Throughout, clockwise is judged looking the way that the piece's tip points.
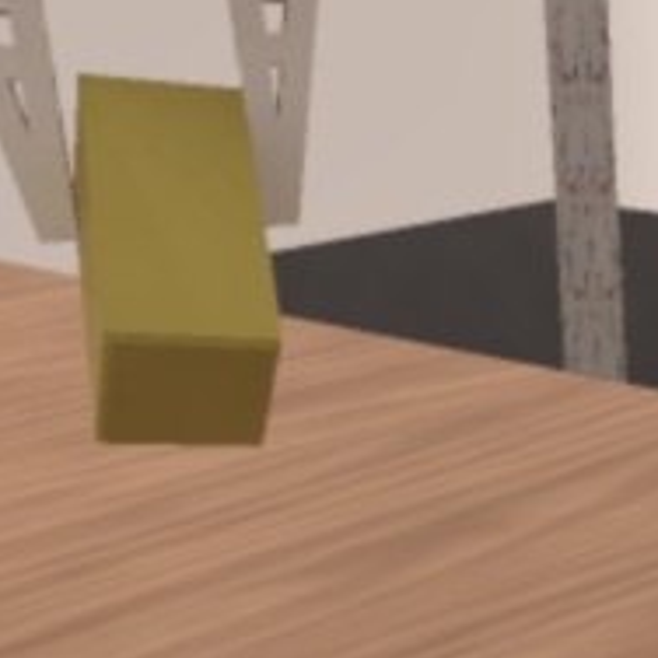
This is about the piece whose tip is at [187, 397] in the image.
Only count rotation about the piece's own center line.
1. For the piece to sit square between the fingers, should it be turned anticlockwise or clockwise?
clockwise
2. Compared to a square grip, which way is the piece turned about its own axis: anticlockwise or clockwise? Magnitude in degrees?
anticlockwise, 10 degrees
